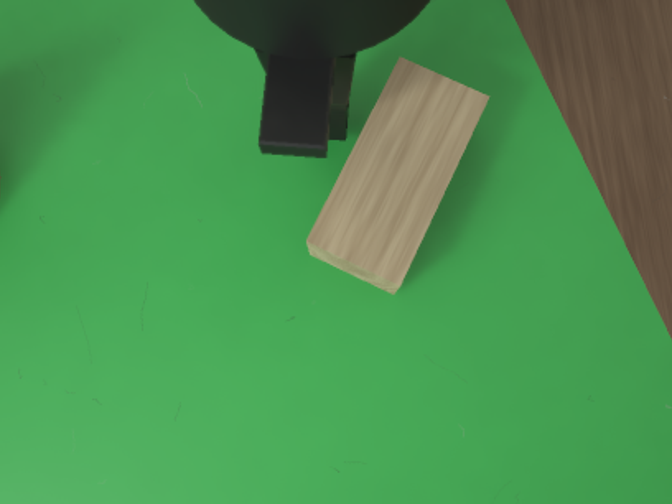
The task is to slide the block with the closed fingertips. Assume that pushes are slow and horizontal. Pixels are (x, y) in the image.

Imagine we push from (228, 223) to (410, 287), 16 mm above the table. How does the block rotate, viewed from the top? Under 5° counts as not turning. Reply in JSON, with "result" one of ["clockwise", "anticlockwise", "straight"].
{"result": "anticlockwise"}
